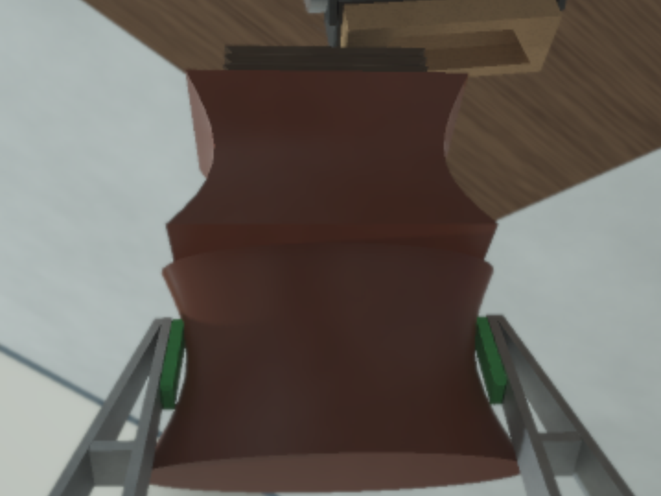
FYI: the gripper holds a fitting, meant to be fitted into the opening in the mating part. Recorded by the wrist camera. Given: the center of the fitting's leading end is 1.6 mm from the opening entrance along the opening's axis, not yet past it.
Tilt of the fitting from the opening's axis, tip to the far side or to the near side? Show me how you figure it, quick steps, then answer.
If it were straight, the fitting would be seen about 49° from end-on
It's seen about 46° from end-on
Its rear end leans 49 - 46 = 3° to the near side, so its tip points to the far side
=> Far side

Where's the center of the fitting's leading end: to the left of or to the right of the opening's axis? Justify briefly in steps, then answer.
Tip at [323, 59], opening at [450, 52]
Gap along the axis ≈ 1.6 mm
Pushed straight in, it lands at [322, 53]
Its miss has a component of 124.7 px left
Scale that way ≈ 4.52 px/mm
Offset = 124.7 / 4.52 = 27.6 mm
=> Left

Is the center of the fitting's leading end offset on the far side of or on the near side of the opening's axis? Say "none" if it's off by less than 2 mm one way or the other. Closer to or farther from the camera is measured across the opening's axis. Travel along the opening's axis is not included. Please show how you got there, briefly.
Tip at [323, 59], opening at [450, 52]
Gap along the axis ≈ 1.6 mm
Pushed straight in, it lands at [322, 53]
Its miss has a component of 28.8 px to the near side
Scale that way ≈ 2.92 px/mm
Offset = 28.8 / 2.92 = 9.9 mm
=> Near side

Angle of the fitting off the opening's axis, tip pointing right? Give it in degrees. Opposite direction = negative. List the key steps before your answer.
Tip at [323, 59]
50 mm back along its center line: [329, 265]
If it were straight, that would be at [359, 269]
The difference has a component of 25.9 px left
At about 5.62 px/mm, that's 25.9 / 5.62 = 4.6 mm
Its rear end leans asin(4.6 / 50) = 5° that way, so its tip points right
=> 5

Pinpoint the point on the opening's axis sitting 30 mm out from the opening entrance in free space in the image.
[483, 162]

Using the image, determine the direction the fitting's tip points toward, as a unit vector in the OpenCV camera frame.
[-0.03, -0.77, 0.64]

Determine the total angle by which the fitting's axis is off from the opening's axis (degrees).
7°
